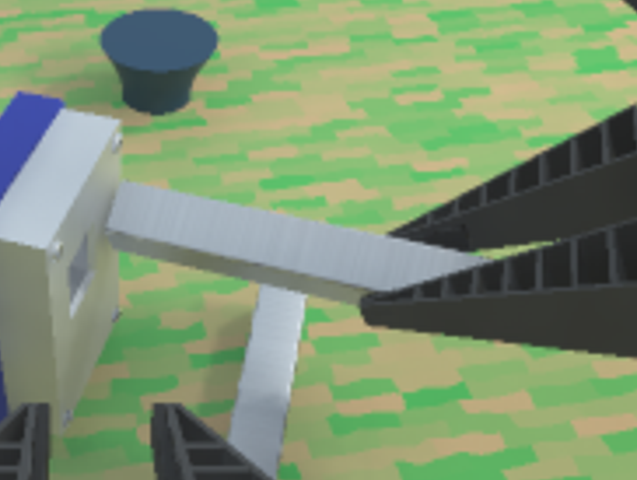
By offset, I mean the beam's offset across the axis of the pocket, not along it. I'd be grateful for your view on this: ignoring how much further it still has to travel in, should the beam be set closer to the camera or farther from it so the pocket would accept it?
closer
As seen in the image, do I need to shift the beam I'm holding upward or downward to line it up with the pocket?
downward
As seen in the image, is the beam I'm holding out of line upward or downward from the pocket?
upward
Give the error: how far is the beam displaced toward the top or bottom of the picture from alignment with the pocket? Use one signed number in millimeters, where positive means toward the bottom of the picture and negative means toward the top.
-21.2 mm
